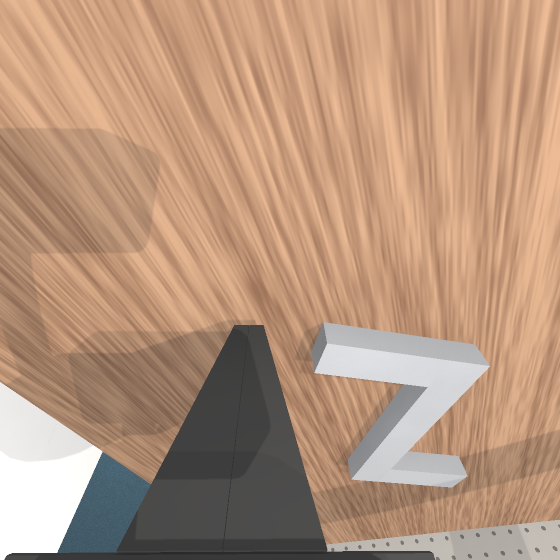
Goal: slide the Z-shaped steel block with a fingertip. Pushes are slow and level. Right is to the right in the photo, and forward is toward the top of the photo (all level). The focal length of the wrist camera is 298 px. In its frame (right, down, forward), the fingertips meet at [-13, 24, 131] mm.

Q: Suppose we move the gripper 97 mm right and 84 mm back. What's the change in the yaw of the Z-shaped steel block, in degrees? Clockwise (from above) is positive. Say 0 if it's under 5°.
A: 0

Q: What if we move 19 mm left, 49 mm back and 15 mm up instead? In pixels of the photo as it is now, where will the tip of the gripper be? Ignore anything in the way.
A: [214, 427]

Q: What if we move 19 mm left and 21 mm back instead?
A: [212, 366]
